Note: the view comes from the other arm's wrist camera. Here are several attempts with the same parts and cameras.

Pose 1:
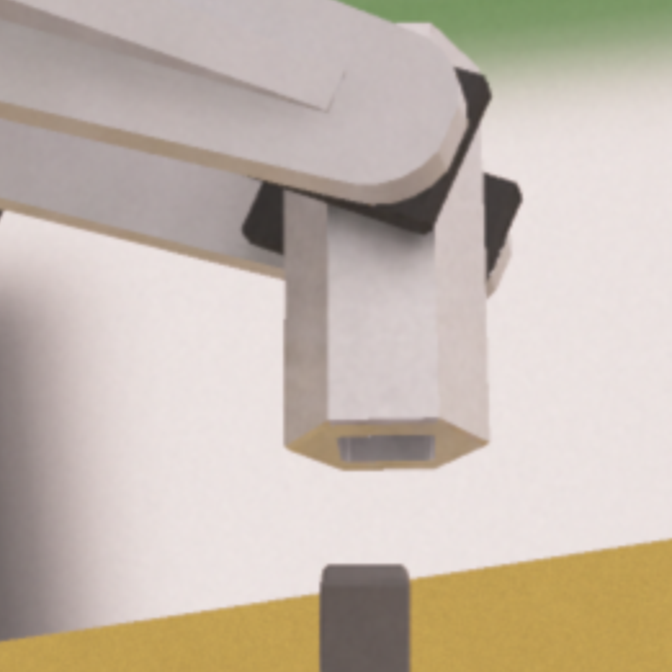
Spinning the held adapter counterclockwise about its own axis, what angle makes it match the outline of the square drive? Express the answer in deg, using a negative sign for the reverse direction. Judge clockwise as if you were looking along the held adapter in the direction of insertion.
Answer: 2.6

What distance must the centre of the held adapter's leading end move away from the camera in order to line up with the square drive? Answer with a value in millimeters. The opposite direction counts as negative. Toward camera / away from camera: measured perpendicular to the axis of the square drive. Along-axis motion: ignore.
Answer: 0.2

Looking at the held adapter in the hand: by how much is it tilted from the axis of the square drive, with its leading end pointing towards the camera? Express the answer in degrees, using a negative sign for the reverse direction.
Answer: 21.2

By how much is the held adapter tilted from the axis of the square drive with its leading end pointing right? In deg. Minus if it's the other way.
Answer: 0.7

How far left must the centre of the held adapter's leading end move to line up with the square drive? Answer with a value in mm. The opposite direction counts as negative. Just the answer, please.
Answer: 1.5

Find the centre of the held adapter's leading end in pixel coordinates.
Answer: [386, 448]

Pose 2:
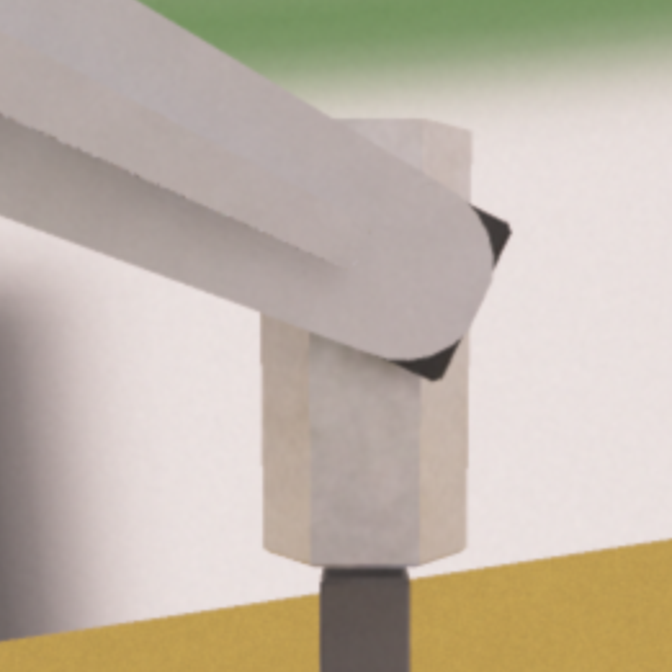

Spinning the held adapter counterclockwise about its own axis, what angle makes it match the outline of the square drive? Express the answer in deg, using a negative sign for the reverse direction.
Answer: 0.0

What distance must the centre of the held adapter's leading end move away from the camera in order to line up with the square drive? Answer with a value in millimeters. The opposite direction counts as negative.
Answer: 0.0

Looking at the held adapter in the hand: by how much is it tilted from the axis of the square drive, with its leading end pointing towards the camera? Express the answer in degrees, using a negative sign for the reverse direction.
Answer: 0.0

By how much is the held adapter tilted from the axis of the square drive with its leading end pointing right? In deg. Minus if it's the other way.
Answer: 0.0

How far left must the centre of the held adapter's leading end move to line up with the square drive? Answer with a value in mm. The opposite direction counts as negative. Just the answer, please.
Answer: 0.0

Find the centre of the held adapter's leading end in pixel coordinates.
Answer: [364, 552]

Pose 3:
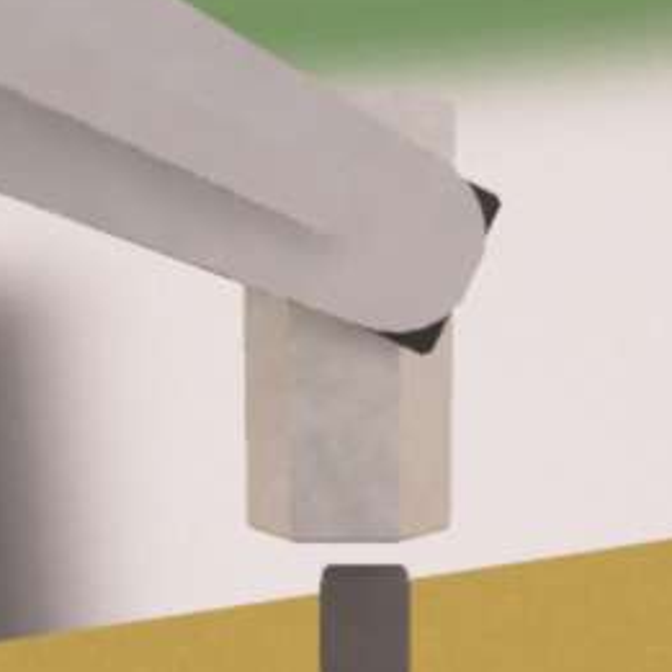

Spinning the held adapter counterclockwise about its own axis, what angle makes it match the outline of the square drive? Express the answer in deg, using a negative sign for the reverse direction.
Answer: 1.8

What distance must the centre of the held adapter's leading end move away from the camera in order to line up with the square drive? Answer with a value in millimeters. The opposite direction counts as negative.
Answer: 0.1

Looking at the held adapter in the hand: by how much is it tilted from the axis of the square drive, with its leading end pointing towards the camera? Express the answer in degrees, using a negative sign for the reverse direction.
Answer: 0.0

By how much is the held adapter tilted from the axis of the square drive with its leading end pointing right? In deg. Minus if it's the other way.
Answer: 0.0

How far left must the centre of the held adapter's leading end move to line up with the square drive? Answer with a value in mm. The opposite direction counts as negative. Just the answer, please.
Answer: -1.2

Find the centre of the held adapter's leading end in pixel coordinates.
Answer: [348, 528]

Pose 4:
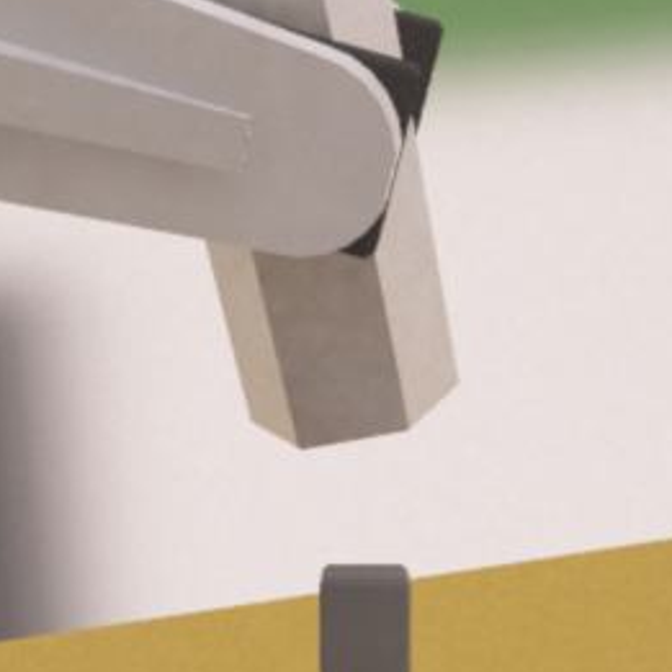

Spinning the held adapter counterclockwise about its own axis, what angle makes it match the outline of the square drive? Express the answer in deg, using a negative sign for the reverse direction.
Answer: 1.6

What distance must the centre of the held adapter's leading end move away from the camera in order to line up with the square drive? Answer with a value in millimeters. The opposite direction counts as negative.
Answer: 2.4

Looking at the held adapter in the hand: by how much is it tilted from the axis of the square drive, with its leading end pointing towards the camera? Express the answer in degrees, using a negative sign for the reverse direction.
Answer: -17.7

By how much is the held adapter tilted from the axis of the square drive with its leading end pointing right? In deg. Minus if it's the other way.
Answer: 11.3

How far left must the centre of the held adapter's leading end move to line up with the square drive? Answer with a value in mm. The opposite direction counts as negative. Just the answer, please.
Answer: -0.7

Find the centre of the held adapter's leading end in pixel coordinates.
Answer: [355, 406]

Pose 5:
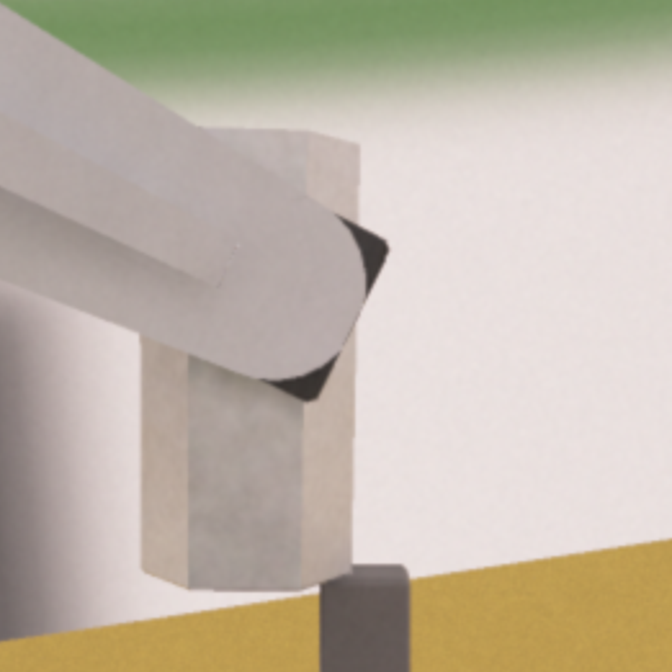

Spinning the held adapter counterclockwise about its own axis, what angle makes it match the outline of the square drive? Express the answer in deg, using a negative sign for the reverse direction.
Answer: -3.5

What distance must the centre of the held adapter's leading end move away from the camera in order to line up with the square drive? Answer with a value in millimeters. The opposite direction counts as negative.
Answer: 2.9

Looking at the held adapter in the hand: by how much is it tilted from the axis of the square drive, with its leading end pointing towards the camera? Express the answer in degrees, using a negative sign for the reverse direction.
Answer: 0.1

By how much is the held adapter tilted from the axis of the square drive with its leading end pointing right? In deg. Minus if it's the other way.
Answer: -1.2

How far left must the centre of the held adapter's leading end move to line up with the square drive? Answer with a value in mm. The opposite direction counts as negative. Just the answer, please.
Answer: -8.3

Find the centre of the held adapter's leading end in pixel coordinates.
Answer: [246, 574]

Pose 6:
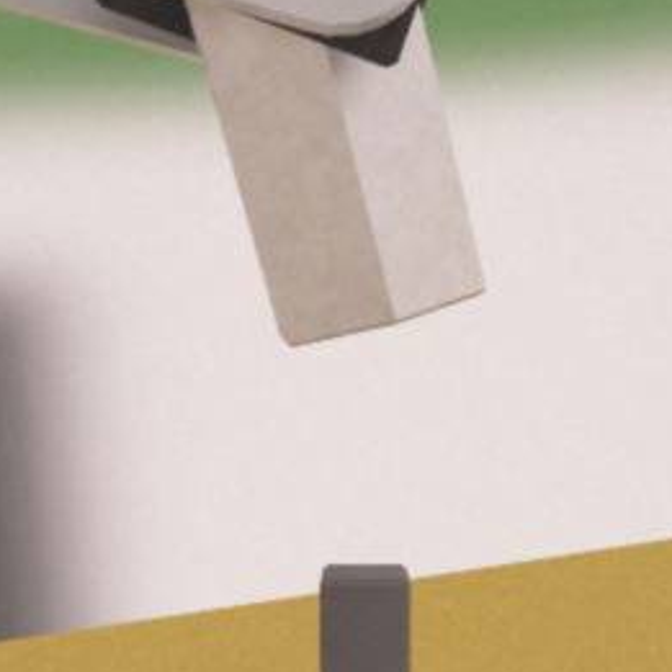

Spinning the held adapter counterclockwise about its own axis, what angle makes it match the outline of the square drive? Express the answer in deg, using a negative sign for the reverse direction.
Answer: 23.5

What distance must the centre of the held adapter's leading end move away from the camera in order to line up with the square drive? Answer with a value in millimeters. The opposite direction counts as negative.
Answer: 9.2

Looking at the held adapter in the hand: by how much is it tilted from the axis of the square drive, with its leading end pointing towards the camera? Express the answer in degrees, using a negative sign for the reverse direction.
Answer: -5.2

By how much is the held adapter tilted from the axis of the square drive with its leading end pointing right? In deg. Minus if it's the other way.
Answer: 14.9

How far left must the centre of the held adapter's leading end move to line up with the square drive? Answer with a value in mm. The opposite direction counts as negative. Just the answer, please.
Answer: 1.0

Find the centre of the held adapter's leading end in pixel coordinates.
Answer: [380, 317]

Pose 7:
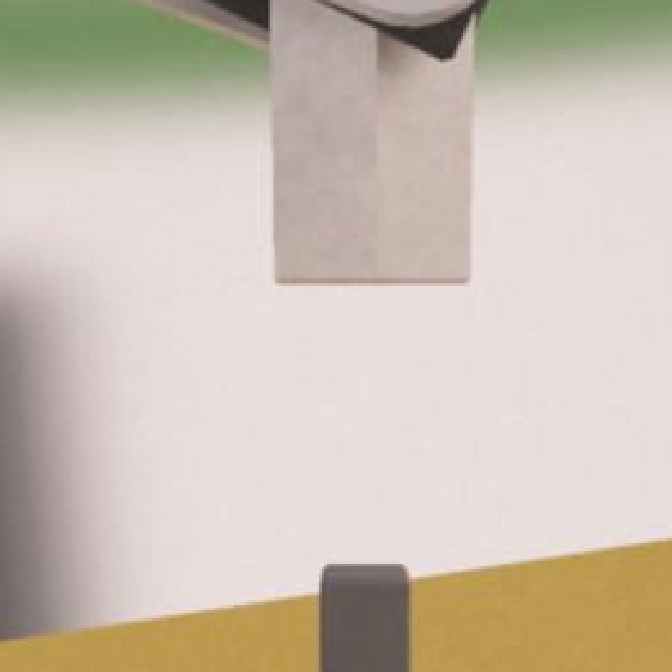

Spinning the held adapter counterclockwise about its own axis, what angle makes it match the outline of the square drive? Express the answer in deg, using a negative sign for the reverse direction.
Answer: 26.6

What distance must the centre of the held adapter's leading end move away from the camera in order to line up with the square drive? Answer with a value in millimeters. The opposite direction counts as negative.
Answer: 3.6

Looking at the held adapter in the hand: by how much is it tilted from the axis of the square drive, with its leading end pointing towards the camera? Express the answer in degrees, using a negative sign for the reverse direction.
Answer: -1.7

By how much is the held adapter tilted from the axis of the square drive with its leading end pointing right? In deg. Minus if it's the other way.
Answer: 0.0

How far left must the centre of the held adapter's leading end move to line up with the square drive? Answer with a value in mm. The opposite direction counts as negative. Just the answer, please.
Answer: 0.3

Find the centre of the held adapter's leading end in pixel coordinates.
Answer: [369, 283]
